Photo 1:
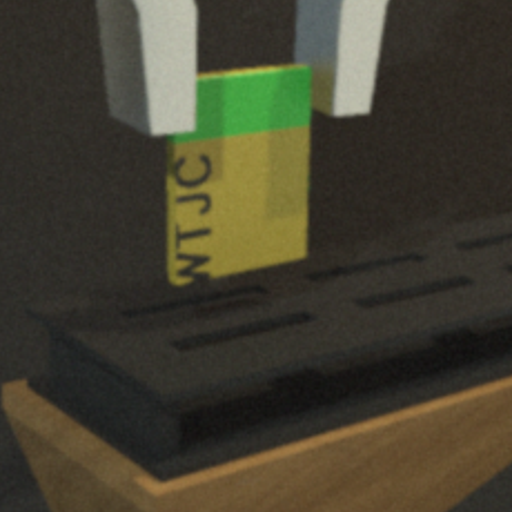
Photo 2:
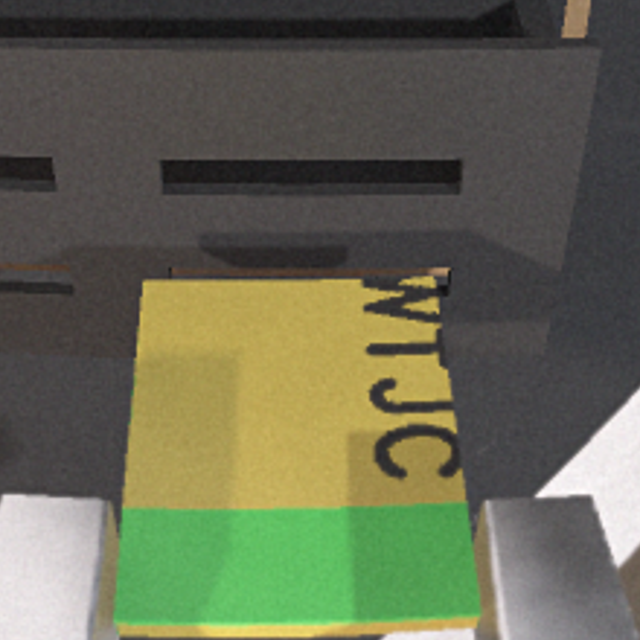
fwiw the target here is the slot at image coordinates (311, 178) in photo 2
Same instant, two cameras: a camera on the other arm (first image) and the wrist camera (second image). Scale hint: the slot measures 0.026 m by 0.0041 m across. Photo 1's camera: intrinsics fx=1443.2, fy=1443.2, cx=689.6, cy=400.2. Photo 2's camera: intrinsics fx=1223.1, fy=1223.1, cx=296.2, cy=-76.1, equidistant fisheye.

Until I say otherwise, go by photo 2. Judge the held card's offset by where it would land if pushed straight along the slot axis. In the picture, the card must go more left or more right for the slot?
More right
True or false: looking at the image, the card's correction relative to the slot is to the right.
True
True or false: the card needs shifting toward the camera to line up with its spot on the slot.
True
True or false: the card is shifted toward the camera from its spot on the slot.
False
